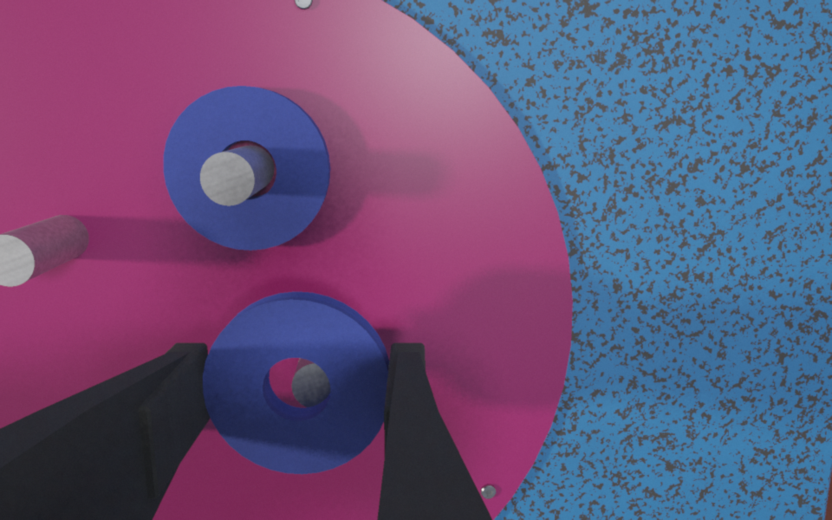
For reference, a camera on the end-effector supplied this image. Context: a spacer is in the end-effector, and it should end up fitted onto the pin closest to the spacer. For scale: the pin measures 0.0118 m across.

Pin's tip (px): [316, 386]
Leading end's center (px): [301, 377]
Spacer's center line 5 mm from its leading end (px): [298, 386]
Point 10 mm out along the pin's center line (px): [312, 404]
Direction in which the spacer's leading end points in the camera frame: [0.00, -0.23, 0.97]
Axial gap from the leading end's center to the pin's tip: 5.1 mm
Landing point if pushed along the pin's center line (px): [304, 369]
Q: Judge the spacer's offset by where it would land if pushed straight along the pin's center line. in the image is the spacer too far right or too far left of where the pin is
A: too far left
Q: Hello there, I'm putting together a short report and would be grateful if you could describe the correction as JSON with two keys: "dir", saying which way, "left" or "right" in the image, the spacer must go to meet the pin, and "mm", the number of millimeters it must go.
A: {"dir": "right", "mm": 3.8}
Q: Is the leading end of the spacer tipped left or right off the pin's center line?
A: Right
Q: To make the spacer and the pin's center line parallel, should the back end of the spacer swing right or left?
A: Right
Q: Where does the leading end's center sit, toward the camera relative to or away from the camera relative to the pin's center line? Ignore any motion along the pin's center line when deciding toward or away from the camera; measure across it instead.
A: Toward
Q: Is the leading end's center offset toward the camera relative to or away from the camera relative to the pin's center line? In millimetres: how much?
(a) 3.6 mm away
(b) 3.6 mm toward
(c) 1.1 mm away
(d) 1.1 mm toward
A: b
